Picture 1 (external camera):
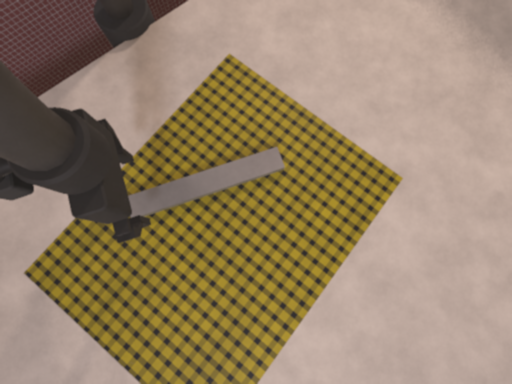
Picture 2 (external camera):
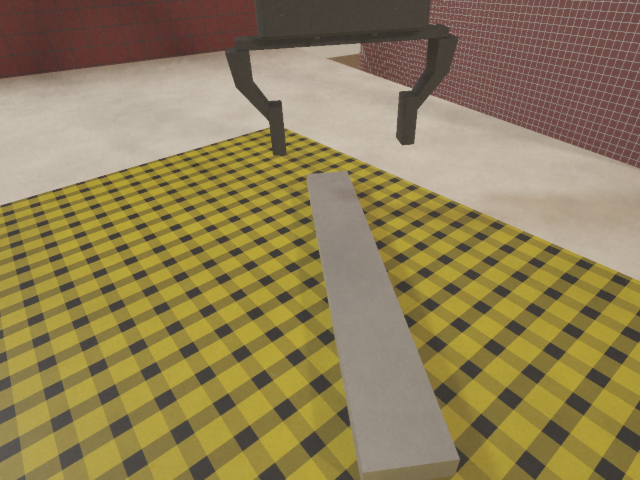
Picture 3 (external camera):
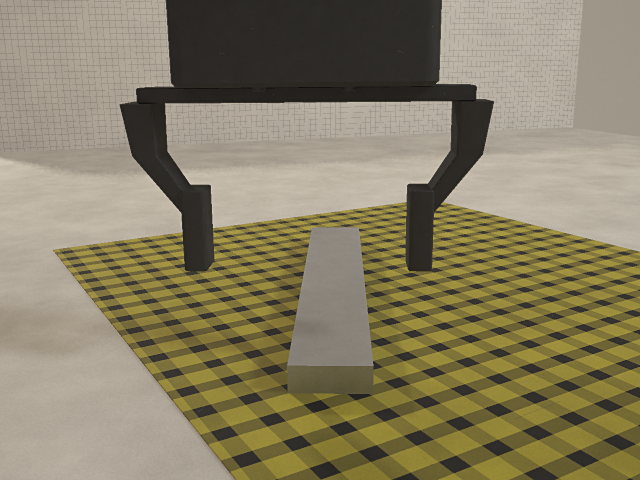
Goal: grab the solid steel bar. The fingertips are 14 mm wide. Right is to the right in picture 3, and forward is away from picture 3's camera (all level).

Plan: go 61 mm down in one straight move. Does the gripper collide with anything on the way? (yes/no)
yes
